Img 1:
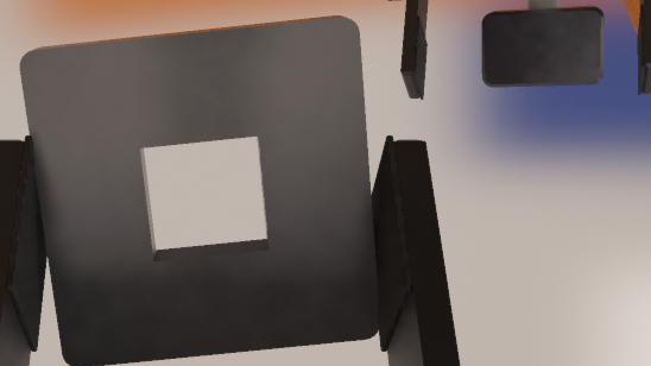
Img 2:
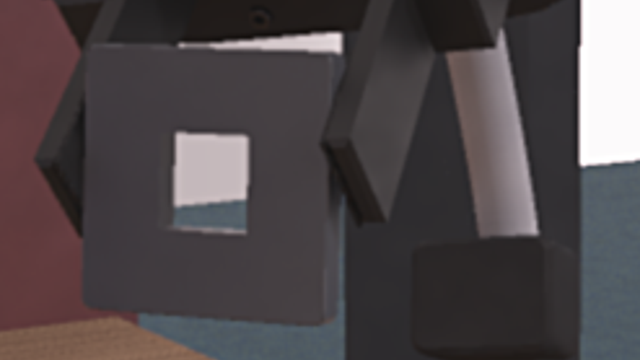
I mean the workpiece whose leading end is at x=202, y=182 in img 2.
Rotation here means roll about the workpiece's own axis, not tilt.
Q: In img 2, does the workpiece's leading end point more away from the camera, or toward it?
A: Toward
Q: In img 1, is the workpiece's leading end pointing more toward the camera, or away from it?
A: Away
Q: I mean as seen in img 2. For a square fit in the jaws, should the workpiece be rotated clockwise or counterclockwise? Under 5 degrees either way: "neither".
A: Counterclockwise
